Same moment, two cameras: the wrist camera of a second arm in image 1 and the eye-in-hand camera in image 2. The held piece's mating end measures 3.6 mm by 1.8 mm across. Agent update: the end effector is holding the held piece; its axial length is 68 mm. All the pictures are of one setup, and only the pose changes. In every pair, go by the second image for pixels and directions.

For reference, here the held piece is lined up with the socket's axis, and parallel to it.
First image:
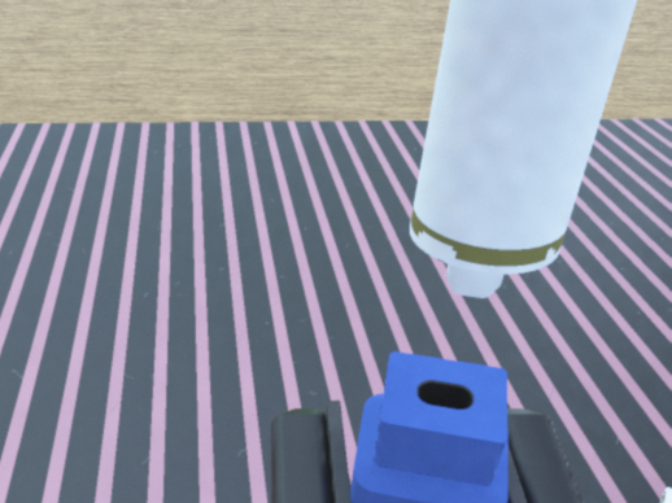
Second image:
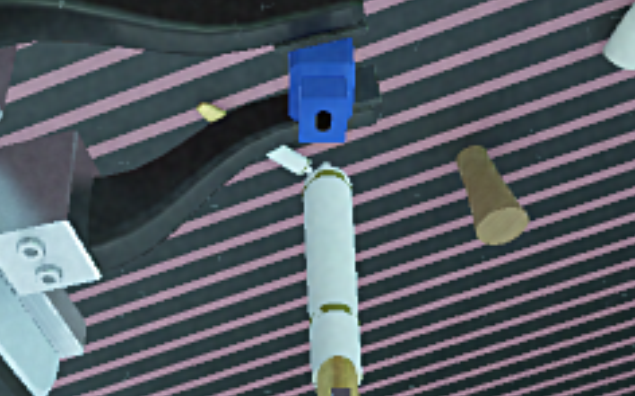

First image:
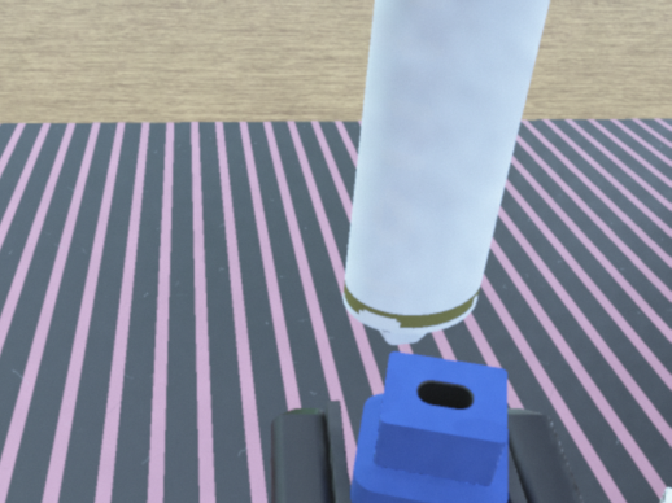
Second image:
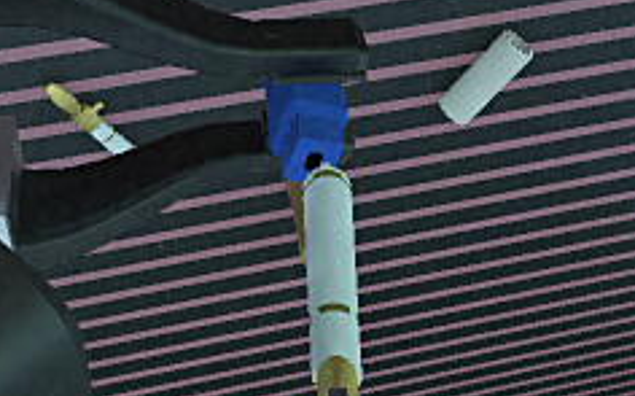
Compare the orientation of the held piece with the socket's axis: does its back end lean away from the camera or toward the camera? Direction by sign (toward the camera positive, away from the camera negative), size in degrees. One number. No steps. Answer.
2
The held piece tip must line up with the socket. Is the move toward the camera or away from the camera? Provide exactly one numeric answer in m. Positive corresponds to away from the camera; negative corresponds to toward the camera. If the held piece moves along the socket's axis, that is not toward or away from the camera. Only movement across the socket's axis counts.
0.0035
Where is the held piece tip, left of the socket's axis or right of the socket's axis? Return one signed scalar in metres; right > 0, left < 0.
0.0017
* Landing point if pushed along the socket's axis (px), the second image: x=322, y=144
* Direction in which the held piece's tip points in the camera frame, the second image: [0.00, -0.75, 0.67]

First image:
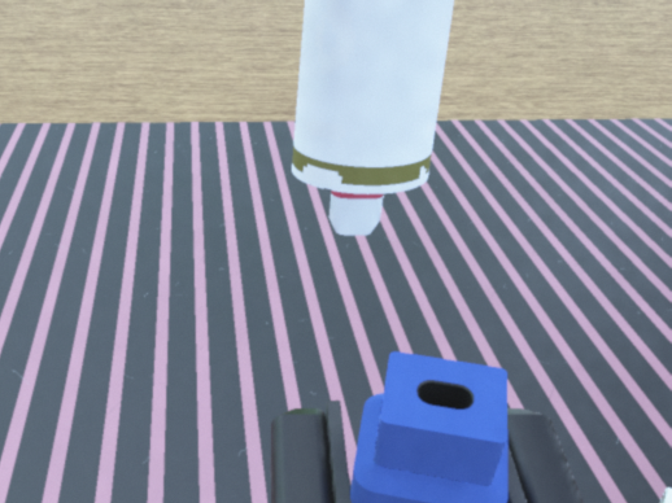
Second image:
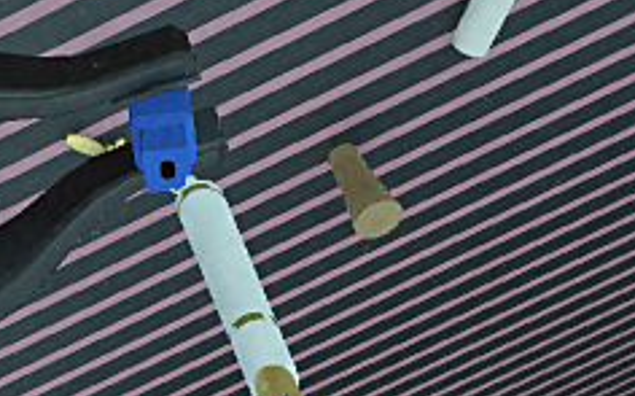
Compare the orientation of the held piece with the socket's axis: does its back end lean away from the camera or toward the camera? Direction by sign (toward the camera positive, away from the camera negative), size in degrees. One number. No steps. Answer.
0
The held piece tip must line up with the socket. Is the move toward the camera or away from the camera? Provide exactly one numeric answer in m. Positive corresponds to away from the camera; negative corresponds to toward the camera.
0.0084
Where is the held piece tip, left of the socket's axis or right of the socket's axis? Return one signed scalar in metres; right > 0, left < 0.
0.0034
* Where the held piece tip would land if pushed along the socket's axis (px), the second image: x=183, y=128
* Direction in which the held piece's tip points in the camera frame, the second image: [-0.33, -0.71, 0.62]

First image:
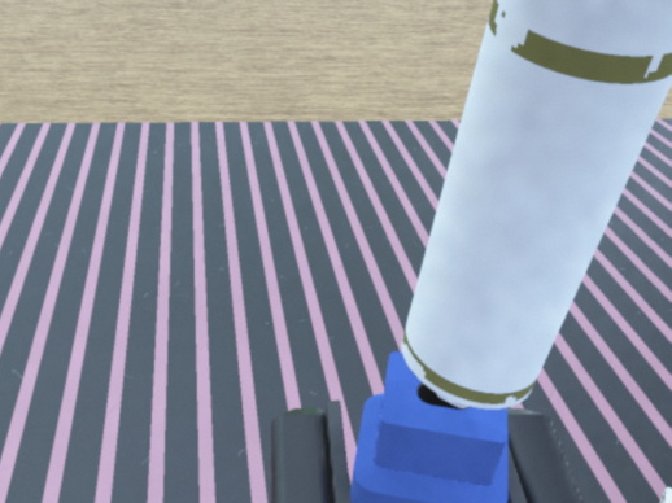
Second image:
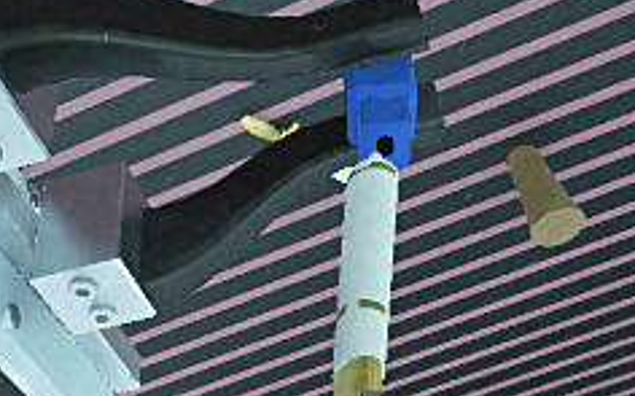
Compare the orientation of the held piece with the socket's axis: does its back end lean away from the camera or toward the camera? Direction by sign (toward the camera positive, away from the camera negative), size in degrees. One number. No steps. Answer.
-1
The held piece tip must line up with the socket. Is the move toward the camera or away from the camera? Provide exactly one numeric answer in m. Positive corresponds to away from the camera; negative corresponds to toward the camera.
-0.0002
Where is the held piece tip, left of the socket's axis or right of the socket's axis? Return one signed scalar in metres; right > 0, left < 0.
-0.0019
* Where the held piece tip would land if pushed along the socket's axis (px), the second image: x=372, y=148
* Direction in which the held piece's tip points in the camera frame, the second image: [0.12, -0.77, 0.63]

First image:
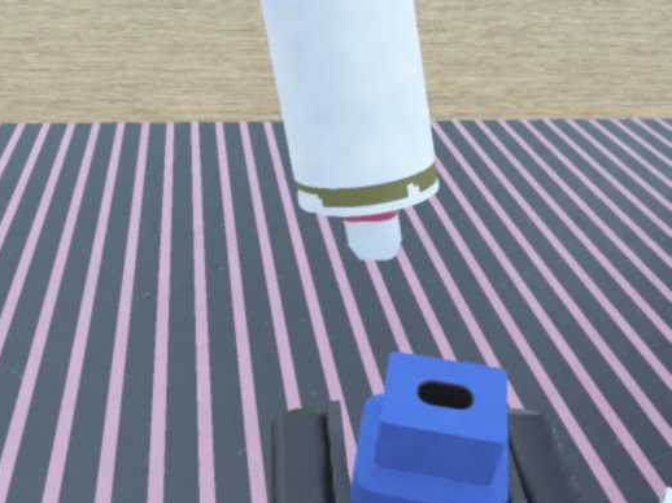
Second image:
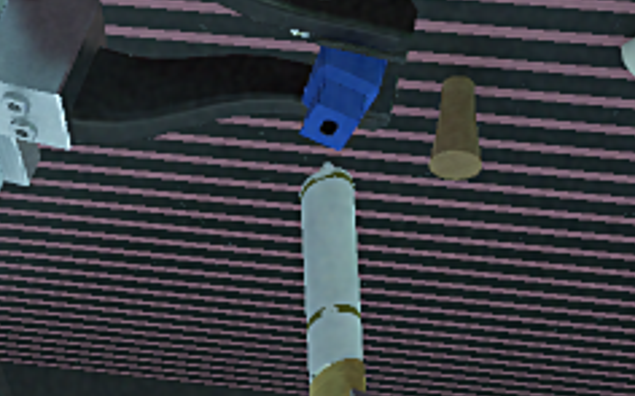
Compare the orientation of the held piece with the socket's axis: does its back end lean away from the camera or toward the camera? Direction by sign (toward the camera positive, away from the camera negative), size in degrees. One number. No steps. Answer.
13
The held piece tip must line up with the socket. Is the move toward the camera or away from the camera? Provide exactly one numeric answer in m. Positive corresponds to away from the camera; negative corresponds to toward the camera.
0.0063
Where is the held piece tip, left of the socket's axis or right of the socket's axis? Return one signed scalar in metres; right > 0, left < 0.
0.0015
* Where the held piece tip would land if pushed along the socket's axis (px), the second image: x=345, y=107
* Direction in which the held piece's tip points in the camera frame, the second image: [0.00, -0.75, 0.67]
